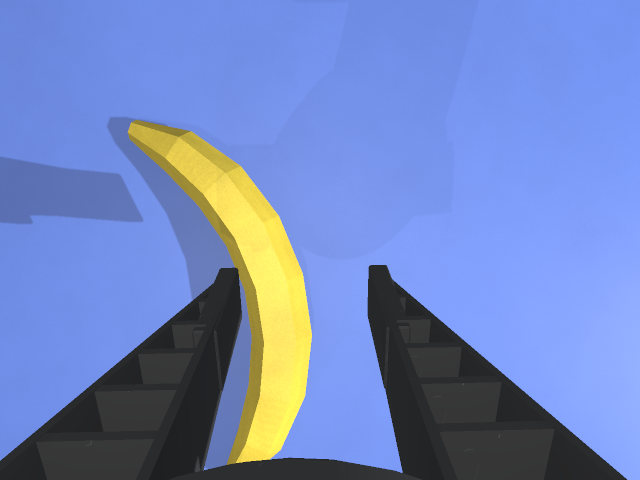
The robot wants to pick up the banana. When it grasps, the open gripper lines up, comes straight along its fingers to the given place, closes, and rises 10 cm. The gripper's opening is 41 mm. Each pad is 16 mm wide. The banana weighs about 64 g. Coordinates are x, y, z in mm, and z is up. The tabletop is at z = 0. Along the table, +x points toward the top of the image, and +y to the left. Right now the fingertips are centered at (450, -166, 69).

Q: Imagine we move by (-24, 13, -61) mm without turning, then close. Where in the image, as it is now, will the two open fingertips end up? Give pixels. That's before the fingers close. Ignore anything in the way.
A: (232, 327) and (322, 325)

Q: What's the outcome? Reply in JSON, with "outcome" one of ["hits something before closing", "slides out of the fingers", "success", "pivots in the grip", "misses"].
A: {"outcome": "success"}

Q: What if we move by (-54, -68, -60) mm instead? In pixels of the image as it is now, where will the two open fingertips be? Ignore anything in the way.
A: (410, 394) and (500, 392)

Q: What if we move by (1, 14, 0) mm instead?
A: (197, 290) and (324, 287)

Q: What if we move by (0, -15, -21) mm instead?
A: (290, 285) and (401, 283)

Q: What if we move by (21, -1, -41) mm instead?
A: (258, 229) and (358, 227)

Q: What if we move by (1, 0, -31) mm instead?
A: (252, 279) and (358, 277)

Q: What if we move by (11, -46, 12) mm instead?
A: (390, 260) and (528, 257)

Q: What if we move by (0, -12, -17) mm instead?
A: (280, 286) and (394, 284)
